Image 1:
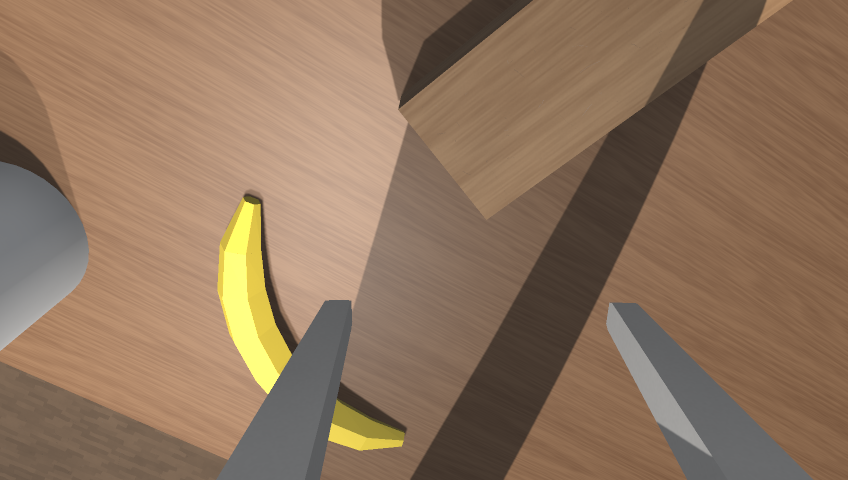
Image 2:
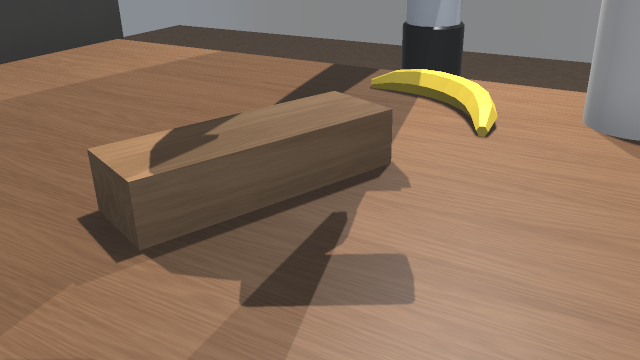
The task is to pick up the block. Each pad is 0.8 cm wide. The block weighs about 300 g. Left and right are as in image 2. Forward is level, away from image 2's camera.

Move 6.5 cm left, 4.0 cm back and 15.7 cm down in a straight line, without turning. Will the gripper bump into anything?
Yes.
